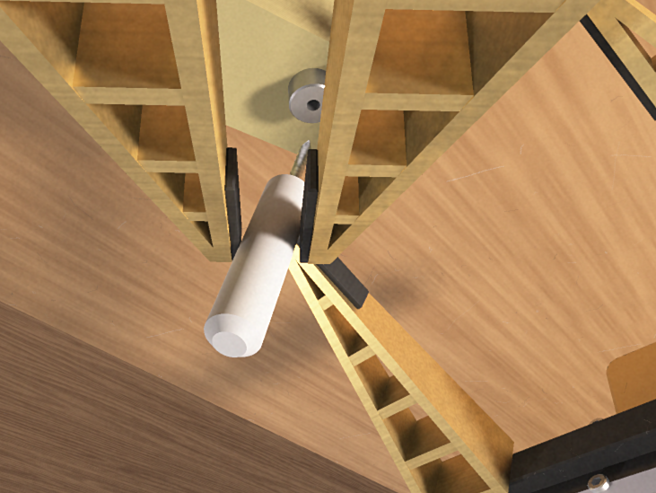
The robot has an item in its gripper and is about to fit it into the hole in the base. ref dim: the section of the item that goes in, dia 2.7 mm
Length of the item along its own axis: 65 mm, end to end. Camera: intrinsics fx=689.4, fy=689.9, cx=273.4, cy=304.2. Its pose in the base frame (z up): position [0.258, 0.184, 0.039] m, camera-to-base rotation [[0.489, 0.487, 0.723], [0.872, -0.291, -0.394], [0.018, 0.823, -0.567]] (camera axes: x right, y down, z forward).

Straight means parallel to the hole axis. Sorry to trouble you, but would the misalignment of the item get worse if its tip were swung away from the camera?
Yes
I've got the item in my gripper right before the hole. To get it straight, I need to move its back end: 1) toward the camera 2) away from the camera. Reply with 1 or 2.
2
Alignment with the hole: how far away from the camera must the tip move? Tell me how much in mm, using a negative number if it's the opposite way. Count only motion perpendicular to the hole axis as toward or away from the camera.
-1.9
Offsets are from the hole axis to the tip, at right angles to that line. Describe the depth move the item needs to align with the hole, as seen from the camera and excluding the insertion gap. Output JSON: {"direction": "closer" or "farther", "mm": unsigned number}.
{"direction": "closer", "mm": 1.9}
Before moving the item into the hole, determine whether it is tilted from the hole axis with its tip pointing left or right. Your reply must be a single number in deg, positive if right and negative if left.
13
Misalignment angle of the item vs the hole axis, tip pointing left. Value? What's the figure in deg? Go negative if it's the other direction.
-13
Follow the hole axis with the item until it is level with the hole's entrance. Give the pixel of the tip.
(307, 112)
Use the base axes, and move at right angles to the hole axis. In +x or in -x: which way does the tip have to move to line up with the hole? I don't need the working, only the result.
-x
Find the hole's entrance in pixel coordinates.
(313, 105)
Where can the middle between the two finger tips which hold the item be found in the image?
(270, 244)
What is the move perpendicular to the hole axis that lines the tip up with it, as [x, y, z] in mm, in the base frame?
[-1.1, 2.2, 0.0]
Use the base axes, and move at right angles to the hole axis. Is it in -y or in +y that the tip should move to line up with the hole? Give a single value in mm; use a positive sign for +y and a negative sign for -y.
2.2
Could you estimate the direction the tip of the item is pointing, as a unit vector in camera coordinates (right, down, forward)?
[0.23, -0.67, 0.71]
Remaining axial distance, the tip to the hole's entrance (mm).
9.7 mm
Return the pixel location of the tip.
(309, 140)
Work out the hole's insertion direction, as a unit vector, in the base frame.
[0.00, 0.00, -1.00]
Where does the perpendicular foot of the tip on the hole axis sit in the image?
(315, 133)
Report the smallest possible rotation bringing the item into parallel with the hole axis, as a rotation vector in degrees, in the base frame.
[-7, 17, 0]
